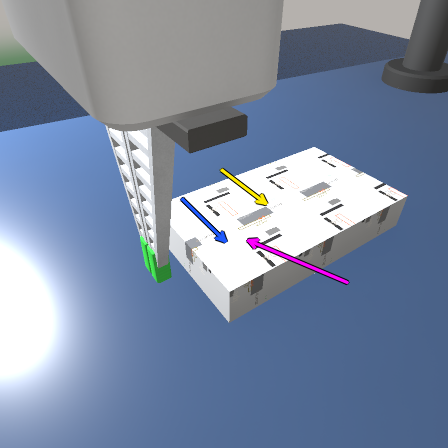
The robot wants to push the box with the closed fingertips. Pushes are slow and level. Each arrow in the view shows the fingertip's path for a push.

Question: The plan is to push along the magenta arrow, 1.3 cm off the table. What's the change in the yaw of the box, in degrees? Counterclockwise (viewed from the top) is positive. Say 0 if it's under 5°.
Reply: -28
